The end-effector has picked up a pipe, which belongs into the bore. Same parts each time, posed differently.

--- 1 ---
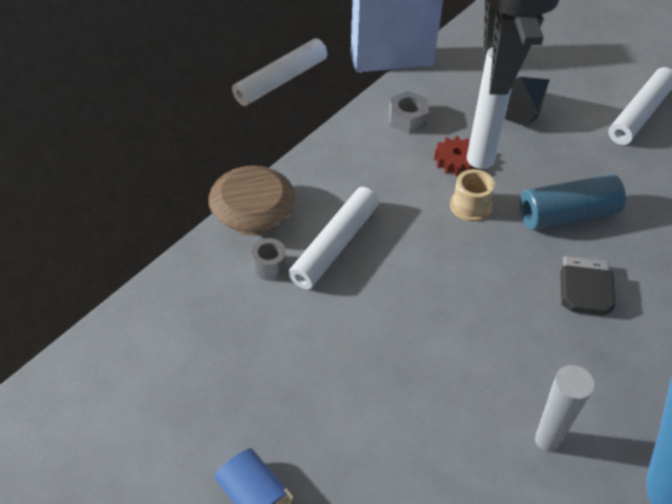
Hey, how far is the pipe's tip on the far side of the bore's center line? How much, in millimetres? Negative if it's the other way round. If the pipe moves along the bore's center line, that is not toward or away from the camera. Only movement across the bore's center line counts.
0.0

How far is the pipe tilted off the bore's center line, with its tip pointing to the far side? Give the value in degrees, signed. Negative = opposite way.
0

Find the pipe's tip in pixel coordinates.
(481,158)

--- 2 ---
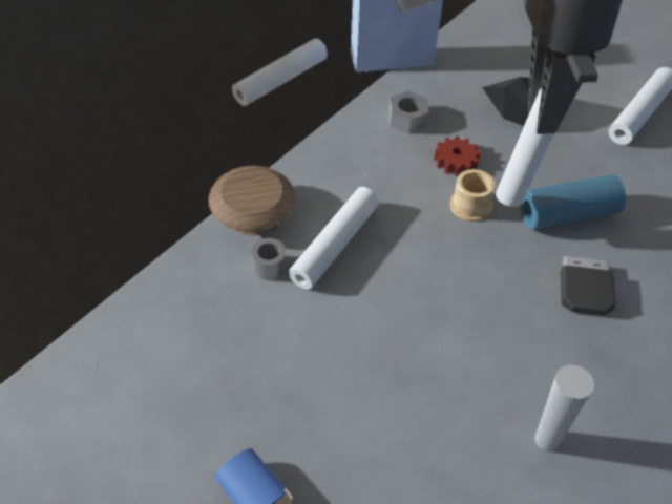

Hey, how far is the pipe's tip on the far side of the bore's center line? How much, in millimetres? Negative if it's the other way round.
-20.0

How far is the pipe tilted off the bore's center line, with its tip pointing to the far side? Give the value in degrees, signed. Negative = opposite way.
-4

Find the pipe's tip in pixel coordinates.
(509,196)

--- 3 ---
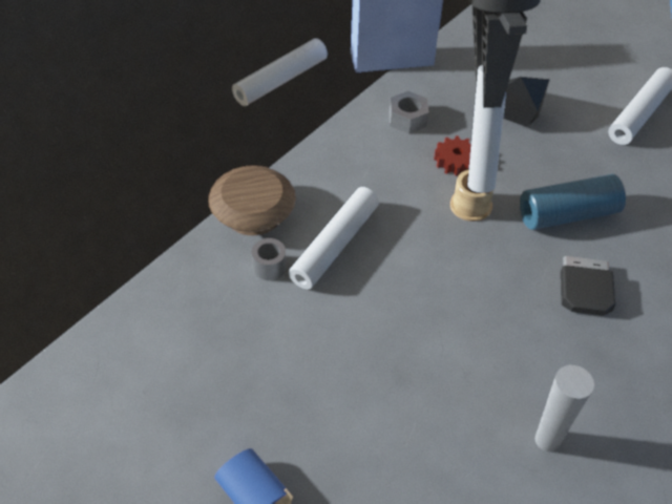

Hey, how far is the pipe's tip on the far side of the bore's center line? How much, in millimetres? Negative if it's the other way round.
-6.7

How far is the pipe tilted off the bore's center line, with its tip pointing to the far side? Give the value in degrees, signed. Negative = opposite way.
-12

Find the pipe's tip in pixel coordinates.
(481,185)
